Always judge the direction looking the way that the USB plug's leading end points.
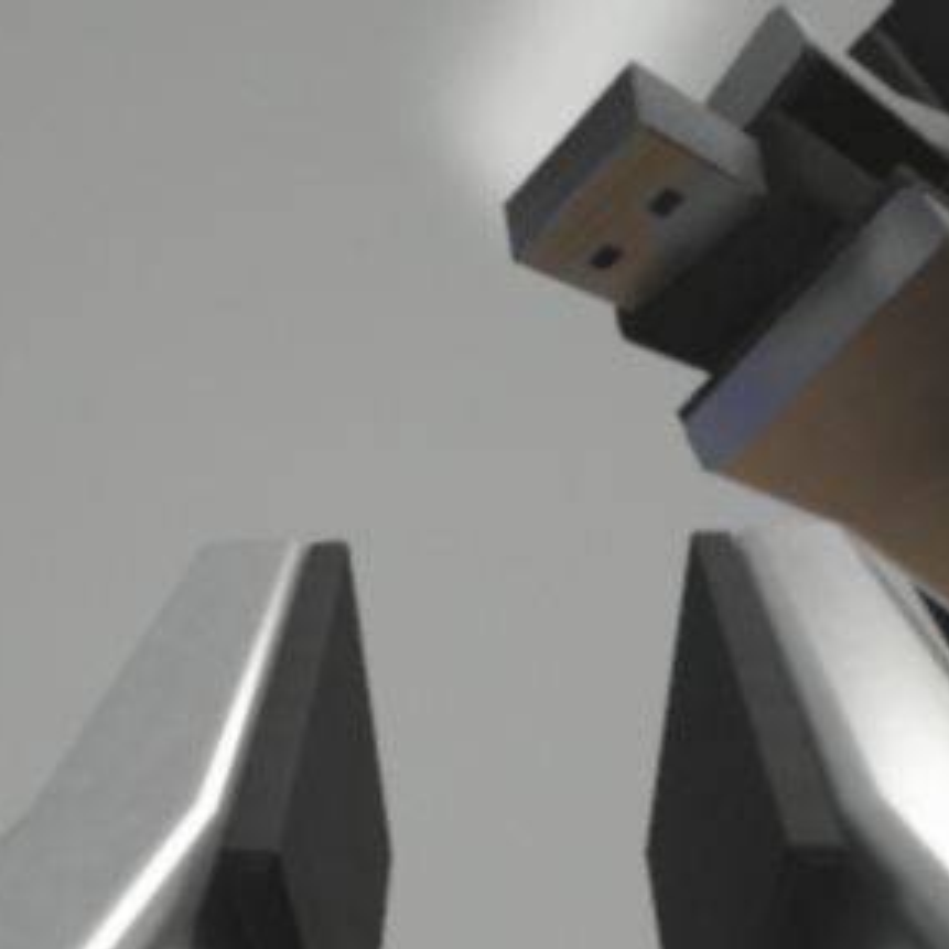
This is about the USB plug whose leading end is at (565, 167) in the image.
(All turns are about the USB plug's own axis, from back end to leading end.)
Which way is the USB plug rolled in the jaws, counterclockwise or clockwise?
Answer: Counterclockwise
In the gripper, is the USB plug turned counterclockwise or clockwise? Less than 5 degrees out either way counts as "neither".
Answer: Counterclockwise
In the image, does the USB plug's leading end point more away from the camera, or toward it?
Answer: Toward
